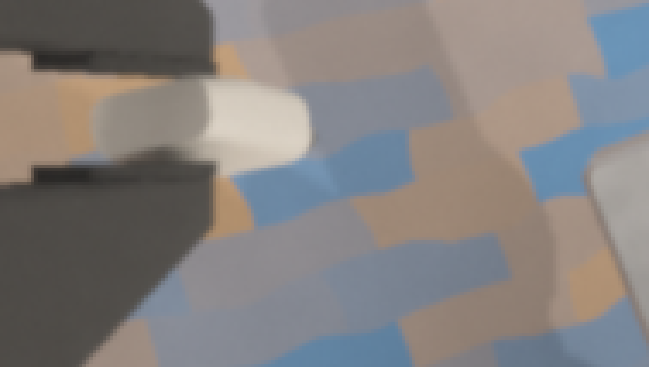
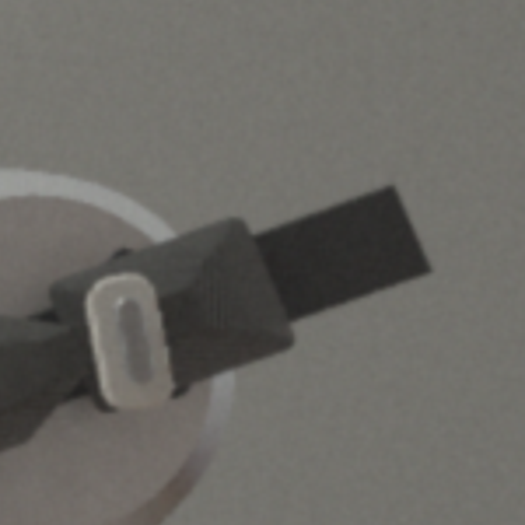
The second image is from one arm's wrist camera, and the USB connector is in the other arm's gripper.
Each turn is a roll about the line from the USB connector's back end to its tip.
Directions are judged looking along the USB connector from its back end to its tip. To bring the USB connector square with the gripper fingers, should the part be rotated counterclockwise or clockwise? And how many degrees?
clockwise, 11°
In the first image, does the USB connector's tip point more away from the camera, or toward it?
away
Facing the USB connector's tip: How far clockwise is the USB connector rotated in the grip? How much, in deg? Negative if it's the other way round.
11
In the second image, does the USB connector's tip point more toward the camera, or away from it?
toward
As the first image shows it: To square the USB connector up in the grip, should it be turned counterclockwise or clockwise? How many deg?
clockwise, 11°
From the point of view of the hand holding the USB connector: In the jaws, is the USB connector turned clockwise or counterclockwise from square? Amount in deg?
counterclockwise, 11°
